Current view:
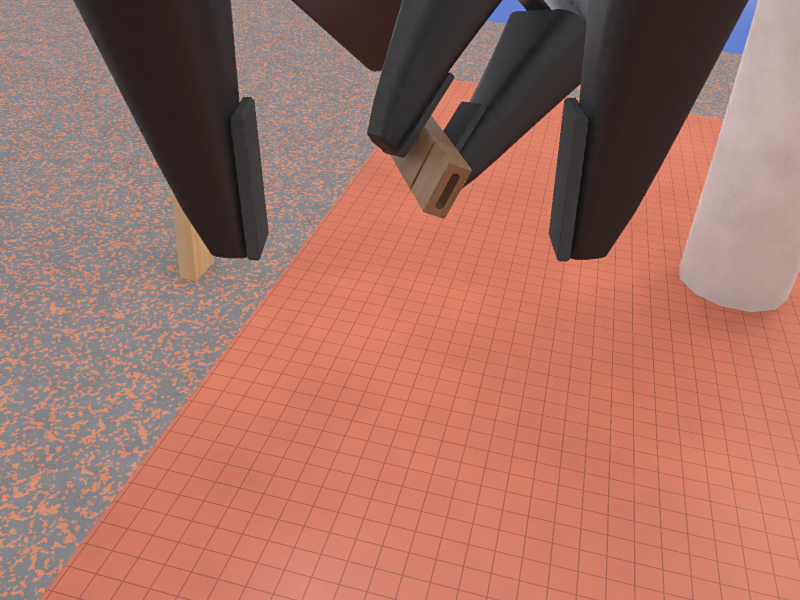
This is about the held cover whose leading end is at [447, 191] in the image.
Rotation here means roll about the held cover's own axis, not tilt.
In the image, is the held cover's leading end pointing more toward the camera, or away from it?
Toward

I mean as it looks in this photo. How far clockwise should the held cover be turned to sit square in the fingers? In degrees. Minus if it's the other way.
19

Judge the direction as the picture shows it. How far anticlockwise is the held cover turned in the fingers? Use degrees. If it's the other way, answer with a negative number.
19

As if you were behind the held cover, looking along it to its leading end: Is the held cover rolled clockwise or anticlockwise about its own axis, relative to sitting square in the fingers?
Clockwise
